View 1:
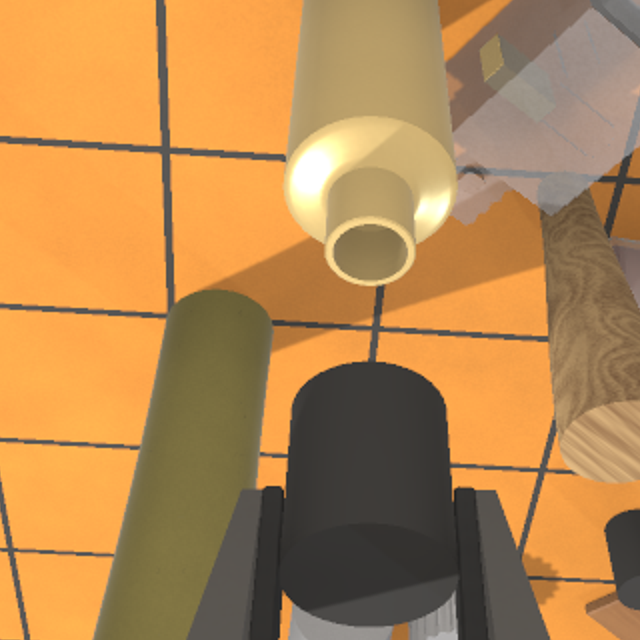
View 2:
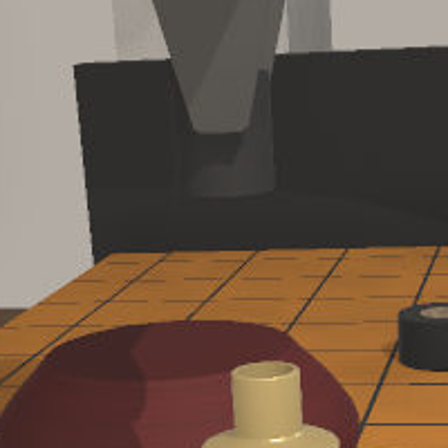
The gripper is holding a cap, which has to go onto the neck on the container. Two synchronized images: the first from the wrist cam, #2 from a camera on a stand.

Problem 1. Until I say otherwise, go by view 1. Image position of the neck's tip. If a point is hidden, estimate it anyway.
[370, 253]

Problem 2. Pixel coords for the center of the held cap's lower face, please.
[368, 413]

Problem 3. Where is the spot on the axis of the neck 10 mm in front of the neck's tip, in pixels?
[370, 300]

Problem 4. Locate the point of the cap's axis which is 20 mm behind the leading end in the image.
[368, 567]

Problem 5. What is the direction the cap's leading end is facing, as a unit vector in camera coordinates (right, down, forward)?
[0.01, -0.58, 0.81]

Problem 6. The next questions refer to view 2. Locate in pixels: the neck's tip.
[265, 370]

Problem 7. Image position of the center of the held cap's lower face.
[226, 191]

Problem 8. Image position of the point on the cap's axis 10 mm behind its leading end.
[222, 136]

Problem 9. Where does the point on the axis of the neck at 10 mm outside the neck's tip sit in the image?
[262, 319]

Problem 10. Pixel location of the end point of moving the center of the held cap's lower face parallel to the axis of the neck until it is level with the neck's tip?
[238, 371]

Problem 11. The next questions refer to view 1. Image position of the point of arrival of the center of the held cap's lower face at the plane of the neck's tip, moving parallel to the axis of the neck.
[369, 225]

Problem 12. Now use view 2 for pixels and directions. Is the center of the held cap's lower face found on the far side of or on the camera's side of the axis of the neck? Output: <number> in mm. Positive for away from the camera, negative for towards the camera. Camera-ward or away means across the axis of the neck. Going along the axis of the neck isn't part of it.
1

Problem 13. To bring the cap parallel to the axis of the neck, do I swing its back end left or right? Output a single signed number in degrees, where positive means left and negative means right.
0

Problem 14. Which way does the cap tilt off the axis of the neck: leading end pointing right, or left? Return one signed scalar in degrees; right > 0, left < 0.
0
